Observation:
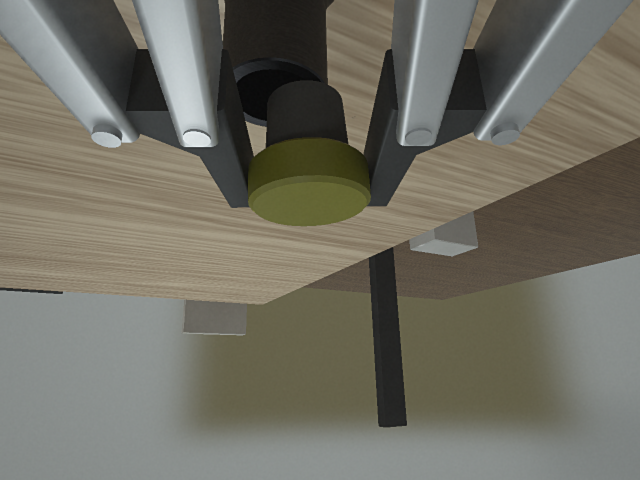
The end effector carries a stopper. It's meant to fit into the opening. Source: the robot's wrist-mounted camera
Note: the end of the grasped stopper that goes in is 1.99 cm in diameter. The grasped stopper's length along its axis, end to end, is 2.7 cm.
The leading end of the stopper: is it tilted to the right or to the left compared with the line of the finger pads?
left
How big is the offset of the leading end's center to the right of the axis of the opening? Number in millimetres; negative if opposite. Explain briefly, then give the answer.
Leading end at (305, 105), opening at (274, 98)
Gap along the axis ≈ 2.3 mm
Pushed straight in, it lands at (305, 97)
Its miss has a component of 30.7 px to the right
Scale that way ≈ 4.02 px/mm
Offset = 30.7 / 4.02 = 7.6 mm
Answer: 7.6
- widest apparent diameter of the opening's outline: 82 px
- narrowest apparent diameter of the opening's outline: 52 px
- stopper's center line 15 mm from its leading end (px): (307, 159)
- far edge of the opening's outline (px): (275, 121)
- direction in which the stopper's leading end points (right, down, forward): [-0.05, -0.95, 0.31]
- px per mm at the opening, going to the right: 4.0
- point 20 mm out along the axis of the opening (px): (273, 169)
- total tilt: 2 deg
